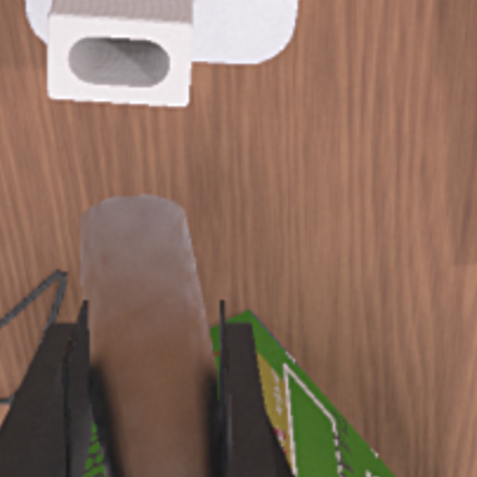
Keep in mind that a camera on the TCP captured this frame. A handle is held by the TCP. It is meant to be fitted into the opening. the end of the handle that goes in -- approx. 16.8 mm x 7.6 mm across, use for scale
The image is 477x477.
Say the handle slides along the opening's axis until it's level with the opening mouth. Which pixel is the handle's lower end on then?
(143, 91)

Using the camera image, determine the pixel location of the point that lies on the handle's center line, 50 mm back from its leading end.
(160, 438)

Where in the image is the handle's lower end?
(131, 207)

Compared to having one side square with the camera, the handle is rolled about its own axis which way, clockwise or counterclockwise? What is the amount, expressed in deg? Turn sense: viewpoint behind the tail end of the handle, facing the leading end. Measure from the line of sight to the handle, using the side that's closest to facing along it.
Clockwise, 4°

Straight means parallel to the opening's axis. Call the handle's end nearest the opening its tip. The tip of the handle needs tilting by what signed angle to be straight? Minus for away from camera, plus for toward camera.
+3°

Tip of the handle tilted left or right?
Left

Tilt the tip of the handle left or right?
Right

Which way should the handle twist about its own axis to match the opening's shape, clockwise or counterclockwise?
Clockwise

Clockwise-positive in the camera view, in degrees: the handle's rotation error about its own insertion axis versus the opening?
-4°

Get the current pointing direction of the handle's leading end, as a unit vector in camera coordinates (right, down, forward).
[-0.13, -0.51, 0.85]

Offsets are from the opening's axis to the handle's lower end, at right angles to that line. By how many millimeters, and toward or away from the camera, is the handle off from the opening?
5.6 mm away from the camera.

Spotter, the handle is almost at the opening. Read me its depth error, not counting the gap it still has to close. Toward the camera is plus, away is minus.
-5.6 mm

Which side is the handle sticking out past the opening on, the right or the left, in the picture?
right
